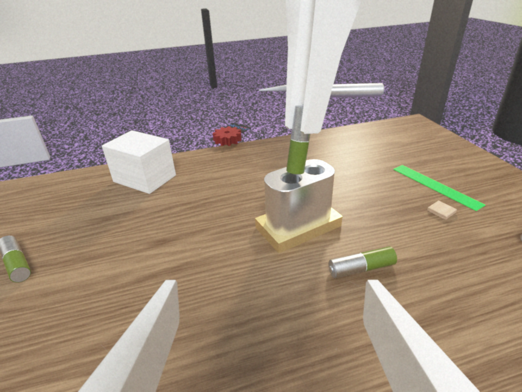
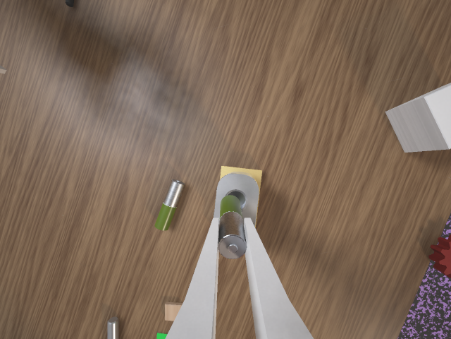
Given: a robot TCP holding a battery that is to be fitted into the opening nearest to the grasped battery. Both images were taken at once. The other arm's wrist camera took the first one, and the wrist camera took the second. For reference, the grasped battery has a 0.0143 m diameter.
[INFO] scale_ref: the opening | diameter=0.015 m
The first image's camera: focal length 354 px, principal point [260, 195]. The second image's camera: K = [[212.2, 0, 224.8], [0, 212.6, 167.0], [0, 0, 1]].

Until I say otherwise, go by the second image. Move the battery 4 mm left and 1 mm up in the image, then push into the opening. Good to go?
No. That move goes the wrong way. Tilt the battery's rear end 5.8 deg left and 14.5 deg up in the image, pivoting on its tip. Move the battery 4 mm right and 1 mm up in the image. Then slide it straight in.
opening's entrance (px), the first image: [291, 177]
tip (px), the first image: [295, 171]
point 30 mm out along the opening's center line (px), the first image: [291, 143]
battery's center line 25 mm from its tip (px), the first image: [299, 140]
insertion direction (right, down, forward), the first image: [0.04, 0.82, 0.57]
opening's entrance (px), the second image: [235, 201]
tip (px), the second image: [230, 204]
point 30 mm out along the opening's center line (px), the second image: [232, 209]
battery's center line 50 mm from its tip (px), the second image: [232, 247]
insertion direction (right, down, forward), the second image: [0.10, -0.01, 0.99]
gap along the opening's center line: 7 mm
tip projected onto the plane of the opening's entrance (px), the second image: [230, 202]
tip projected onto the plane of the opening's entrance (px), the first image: [295, 179]
